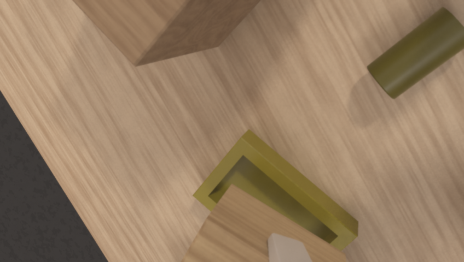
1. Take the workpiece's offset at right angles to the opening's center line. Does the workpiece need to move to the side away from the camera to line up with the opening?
No

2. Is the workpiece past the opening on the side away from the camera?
Yes

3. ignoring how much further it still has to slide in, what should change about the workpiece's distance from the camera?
make it closer

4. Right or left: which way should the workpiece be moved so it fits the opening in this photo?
left

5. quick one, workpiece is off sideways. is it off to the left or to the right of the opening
to the right

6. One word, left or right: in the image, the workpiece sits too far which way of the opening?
right

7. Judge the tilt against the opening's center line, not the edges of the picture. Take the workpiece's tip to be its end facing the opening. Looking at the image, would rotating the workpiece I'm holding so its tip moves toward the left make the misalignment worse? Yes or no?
Yes

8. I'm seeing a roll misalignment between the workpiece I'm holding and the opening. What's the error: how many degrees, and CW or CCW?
10° CCW

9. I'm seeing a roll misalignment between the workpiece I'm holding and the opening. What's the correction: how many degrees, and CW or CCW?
10° CW

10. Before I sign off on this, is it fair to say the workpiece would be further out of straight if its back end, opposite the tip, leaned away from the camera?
No

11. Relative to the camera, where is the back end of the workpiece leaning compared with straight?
Toward the camera

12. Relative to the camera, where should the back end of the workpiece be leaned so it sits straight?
Away from the camera
